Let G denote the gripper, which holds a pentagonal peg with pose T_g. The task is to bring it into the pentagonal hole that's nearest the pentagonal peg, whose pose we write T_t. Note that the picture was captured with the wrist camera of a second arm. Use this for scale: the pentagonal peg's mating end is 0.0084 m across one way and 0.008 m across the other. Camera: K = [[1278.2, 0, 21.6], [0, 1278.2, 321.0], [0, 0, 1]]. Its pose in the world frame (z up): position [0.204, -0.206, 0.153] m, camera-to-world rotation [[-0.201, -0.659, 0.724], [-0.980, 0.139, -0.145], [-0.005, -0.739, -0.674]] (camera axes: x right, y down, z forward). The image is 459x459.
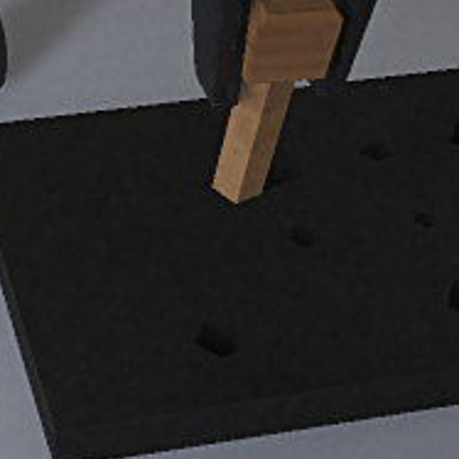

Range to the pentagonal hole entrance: 23.5 cm
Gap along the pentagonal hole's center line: 28.6 mm
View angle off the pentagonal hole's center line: 47°
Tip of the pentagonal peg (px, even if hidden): [236, 186]

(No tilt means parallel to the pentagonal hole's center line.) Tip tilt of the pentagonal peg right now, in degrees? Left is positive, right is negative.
+6°

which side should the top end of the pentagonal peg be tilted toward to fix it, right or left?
left
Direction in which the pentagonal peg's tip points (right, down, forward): [-0.06, 0.61, 0.79]
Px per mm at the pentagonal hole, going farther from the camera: 3.7

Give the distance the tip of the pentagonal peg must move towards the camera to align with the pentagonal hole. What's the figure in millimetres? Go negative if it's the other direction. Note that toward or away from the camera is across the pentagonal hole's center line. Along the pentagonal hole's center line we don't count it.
+7.4

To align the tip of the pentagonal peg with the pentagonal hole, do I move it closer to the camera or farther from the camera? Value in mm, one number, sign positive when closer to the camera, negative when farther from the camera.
+7.4
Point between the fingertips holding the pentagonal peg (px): [267, 86]

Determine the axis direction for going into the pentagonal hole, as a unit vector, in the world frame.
[0.00, 0.00, -1.00]

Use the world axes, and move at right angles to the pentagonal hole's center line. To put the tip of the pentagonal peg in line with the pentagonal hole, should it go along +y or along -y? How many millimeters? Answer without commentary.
+y, 2.1 mm
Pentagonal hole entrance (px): [220, 338]
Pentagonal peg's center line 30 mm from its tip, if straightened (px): [257, 29]

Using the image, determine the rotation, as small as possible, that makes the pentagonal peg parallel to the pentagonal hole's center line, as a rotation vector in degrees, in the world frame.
[-2, 10, 0]

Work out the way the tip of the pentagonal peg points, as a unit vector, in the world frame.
[0.18, 0.03, -0.98]

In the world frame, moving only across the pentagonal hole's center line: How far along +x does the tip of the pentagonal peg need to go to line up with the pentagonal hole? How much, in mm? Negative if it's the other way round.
-7.1
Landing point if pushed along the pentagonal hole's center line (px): [219, 311]
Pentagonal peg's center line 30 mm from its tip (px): [274, 49]
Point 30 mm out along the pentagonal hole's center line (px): [238, 206]

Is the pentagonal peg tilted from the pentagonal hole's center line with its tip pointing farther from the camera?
Yes

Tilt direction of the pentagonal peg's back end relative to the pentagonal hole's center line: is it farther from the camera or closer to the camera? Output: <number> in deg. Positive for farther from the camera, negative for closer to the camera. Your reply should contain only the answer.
-9
